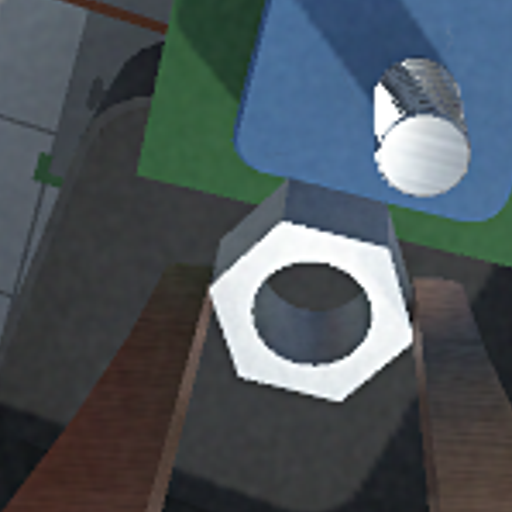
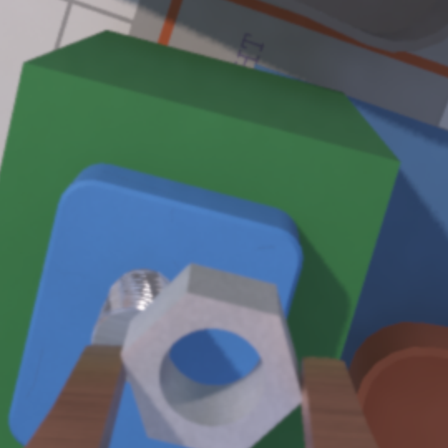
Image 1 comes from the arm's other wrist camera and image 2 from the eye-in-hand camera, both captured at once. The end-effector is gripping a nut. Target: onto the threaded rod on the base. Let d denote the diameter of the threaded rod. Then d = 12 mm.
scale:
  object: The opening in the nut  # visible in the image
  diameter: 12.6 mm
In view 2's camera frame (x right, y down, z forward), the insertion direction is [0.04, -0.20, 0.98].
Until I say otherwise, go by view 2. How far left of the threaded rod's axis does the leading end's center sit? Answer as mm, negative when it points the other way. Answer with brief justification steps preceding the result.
Leading end at [214, 340], threaded rod at [130, 346]
Gap along the axis ≈ 13.4 mm
Pushed straight on, it lands at [217, 303]
Its miss has a component of 77.1 px right
Scale that way ≈ 6.93 px/mm
Offset = 77.1 / 6.93 = 11.1 mm
Answer: -11.1
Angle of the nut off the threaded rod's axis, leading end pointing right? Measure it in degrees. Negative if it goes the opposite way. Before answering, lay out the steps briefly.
Leading end at [214, 340]
10 mm back along its center line: [212, 377]
If it were straight, that would be at [211, 374]
The difference has a component of 1.3 px right
At about 8.46 px/mm, that's 1.3 / 8.46 = 0.2 mm
Its back end leans asin(0.2 / 10) = 1° that way, so its leading end points left
Answer: -1
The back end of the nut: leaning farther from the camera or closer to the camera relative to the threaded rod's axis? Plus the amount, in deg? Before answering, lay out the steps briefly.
If it were straight, the nut would be seen about 23° from end-on
It's seen about 25° from end-on
Its back end leans 25 - 23 = 2° farther from the camera, so its leading end points closer to the camera
Answer: 2 degrees farther
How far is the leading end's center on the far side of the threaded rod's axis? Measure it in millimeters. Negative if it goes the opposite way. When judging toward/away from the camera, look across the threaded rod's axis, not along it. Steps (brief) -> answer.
View 2: leading end at [214, 340], threaded rod at [130, 346]
View 1: leading end at [316, 262], threaded rod at [424, 156]
Let g be the gap along the axis, d the offset away from view 2's camera, and s the offset to the right in view 2
s ≈ 11.1 mm
In view 2 it looks -3.8 mm out along the axis: 0.41 g + 0.91 d - 0.09 s = -3.8
In view 1 it looks 10.5 mm out along the axis: 0.46 g - 0.84 d - 0.3 s = 10.5
Solving: g = 13.4 mm, d = -9.1 mm
Answer: -9.1
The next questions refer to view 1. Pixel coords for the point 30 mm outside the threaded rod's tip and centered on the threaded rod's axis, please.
[442, 301]
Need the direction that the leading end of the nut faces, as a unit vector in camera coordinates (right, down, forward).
[0.05, -0.33, 0.94]
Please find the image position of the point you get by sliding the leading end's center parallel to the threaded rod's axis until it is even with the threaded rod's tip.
[320, 203]
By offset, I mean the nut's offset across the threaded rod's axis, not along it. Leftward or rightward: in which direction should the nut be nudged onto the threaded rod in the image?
Rightward
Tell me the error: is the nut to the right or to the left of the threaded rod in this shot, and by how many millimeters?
To the left, 12.9 millimeters
